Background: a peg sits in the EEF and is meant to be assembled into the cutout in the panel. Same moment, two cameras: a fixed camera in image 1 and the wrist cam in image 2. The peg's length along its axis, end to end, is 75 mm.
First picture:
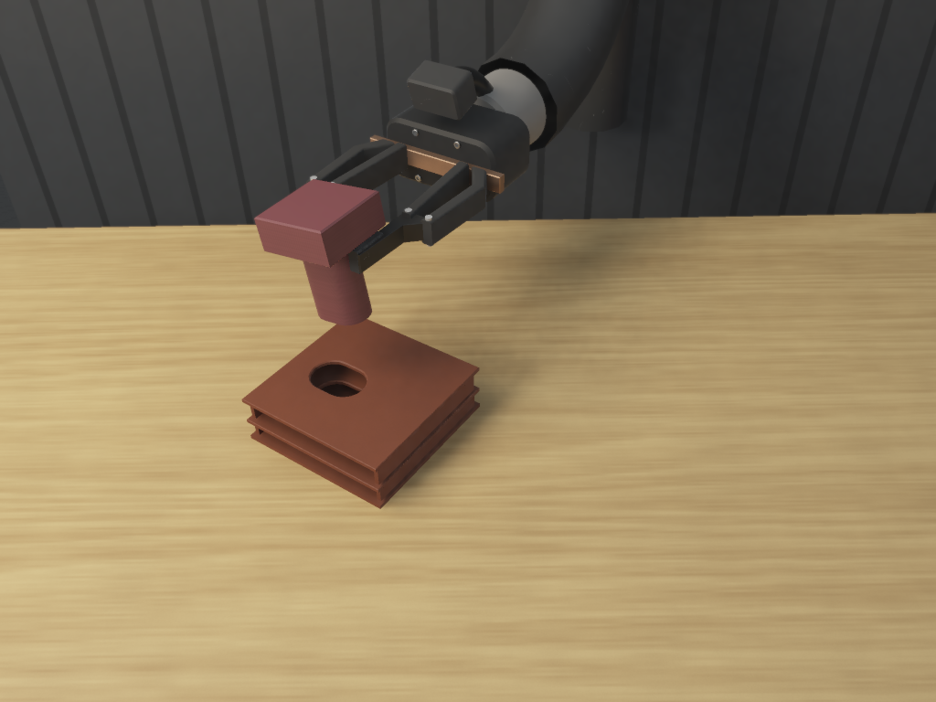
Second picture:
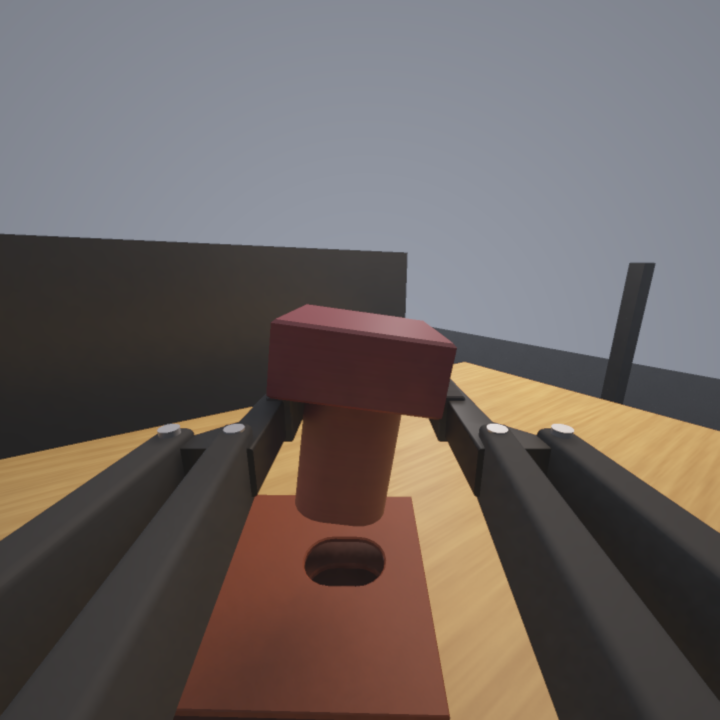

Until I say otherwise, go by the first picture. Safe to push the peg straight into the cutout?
Not yet. Swing the peg's tail end 6 deg right and 5 deg closer to the camera, pivoting on its tip. Move the peg 1.0 cm left and 1.0 cm closer to the camera. Then push it straight in.
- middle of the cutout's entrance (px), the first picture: (338, 378)
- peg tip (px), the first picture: (345, 311)
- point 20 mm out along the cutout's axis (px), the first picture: (334, 354)
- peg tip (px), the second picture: (340, 502)
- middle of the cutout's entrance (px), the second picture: (344, 559)
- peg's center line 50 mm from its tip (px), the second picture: (356, 388)
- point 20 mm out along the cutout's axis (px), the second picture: (343, 525)
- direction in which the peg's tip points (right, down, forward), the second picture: [-0.14, 0.95, 0.27]
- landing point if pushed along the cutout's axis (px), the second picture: (342, 586)
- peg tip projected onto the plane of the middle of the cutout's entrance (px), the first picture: (352, 365)
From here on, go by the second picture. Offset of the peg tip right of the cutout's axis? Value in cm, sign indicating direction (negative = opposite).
-0.1
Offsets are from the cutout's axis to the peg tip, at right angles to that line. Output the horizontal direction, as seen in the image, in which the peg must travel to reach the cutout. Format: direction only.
right
